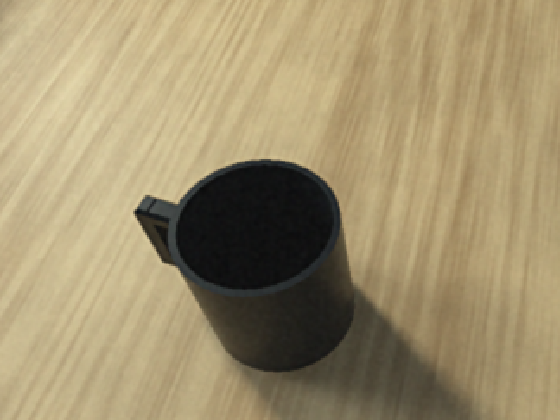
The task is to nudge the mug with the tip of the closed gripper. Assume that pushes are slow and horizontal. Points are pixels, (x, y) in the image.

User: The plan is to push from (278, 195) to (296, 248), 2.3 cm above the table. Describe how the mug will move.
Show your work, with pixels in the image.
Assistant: In the image, it goes mostly down.
The center of mass is at (263, 273). Projected to the push's height, it's at (267, 283).
The push's line passes right of the center of mass.
Pushing down, right of the center of mass, turns it clockwise.
Answer: It slides, and turns clockwise by about 10° (seen from above).
